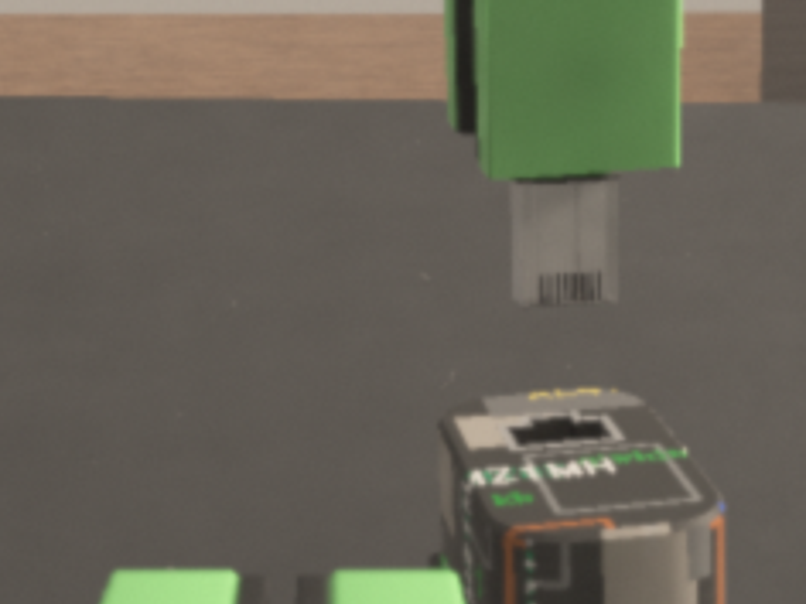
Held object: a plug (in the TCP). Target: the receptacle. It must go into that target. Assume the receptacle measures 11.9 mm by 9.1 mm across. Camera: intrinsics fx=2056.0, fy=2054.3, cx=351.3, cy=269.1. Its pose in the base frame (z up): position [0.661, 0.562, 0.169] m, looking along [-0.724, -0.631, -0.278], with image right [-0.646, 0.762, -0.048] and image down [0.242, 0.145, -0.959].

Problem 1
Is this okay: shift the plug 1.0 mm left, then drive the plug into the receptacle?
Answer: Not yet. Swing the plug's rear end 8° closer to the camera, pivoting on its tip. Then make that move, and slide it straight in.

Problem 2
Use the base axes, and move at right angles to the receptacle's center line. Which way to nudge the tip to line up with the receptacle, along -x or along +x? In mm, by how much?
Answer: +x, 0.7 mm

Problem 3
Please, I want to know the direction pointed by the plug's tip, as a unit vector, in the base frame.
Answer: [0.11, 0.07, -0.99]

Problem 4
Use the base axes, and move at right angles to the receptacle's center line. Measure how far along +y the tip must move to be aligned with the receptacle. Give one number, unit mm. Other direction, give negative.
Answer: -0.7

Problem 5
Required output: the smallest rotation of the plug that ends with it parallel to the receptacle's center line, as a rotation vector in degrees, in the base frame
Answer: [-4, 6, 0]
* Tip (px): (565, 301)
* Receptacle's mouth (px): (559, 433)
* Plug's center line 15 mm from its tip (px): (563, 177)
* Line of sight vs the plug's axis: 80°
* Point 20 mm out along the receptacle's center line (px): (556, 276)
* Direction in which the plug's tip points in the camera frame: [0.03, 0.99, 0.15]
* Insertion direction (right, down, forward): [0.05, 0.96, 0.28]
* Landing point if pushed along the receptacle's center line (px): (568, 432)
